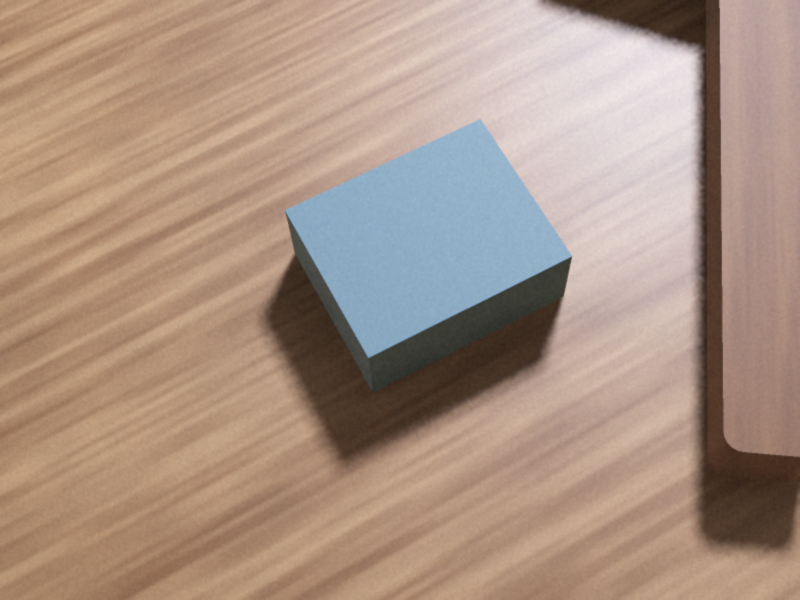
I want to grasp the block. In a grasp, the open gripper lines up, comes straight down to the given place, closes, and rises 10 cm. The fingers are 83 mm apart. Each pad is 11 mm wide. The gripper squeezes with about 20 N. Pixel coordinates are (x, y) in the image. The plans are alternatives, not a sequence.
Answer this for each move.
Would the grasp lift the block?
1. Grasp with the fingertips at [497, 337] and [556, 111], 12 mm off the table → No.
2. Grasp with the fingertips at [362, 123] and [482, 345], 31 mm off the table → No.
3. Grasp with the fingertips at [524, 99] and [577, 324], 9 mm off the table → No.
